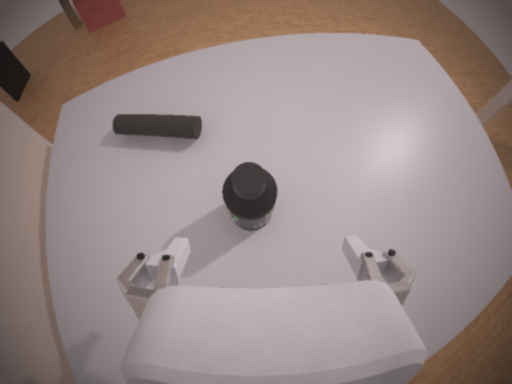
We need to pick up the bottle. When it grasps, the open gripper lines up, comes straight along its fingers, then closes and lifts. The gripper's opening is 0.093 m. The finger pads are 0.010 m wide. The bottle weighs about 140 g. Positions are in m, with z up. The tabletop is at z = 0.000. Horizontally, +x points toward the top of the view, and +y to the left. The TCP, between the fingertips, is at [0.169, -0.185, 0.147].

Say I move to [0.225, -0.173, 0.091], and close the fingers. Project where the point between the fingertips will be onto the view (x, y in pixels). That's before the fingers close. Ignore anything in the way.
[250, 187]

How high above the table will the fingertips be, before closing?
0.091 m

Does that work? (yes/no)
yes

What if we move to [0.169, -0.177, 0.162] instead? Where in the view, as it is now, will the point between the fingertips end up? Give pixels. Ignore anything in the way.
[255, 243]

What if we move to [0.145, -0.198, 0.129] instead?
[286, 283]
